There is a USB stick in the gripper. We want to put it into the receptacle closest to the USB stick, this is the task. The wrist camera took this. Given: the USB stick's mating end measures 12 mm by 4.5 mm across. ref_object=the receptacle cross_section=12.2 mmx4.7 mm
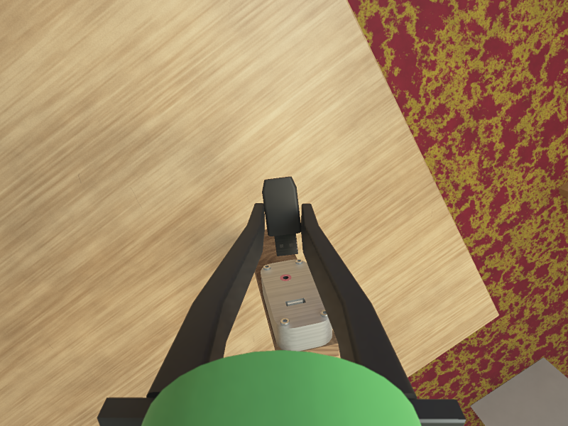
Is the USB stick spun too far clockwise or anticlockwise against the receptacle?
clockwise
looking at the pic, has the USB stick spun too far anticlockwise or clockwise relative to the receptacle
clockwise
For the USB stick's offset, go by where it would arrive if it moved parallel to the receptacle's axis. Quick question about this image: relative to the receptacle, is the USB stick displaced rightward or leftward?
It's displaced leftward.
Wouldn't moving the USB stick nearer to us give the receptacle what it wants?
No
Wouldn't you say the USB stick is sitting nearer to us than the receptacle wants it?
Yes
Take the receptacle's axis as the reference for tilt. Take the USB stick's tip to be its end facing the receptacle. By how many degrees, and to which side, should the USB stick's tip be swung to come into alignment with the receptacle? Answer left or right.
3 degrees, left
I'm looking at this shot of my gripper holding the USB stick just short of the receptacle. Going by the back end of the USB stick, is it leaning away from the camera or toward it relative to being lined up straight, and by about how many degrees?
Away from the camera, 13°
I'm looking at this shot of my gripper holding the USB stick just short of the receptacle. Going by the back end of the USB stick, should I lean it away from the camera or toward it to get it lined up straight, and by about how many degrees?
Toward the camera, 13°
